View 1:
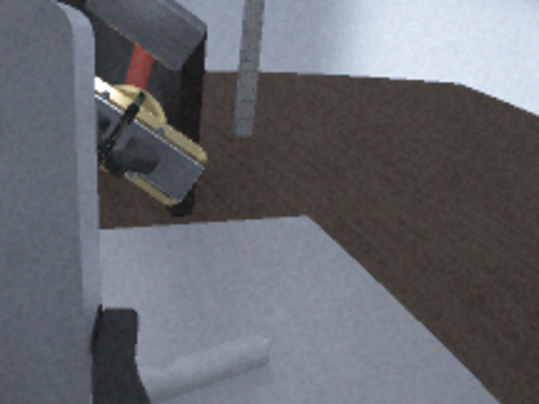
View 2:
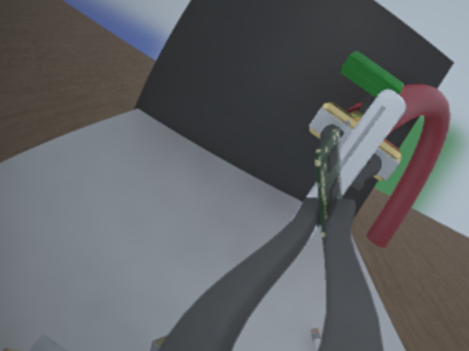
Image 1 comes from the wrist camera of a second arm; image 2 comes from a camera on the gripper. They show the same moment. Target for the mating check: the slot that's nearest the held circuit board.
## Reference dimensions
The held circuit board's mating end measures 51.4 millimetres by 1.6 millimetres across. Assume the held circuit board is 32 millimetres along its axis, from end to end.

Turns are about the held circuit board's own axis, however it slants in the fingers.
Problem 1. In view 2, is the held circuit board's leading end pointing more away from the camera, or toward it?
Away
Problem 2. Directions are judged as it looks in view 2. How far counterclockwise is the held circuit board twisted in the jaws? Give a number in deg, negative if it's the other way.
0
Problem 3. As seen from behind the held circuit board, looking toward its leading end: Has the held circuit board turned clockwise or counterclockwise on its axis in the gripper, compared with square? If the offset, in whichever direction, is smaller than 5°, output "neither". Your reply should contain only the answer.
neither
